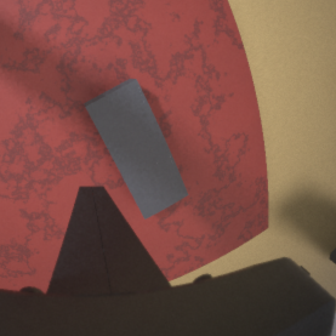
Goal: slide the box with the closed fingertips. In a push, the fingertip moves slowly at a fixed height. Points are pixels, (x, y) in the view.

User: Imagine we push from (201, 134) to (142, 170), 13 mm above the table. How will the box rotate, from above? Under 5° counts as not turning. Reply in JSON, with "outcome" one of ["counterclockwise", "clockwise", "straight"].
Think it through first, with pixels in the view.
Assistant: In the view, it goes mostly left.
The center of mass is at (139, 151).
The push's line passes below the center of mass.
Pushing left, below the center of mass, turns it clockwise.
Answer: {"outcome": "clockwise"}
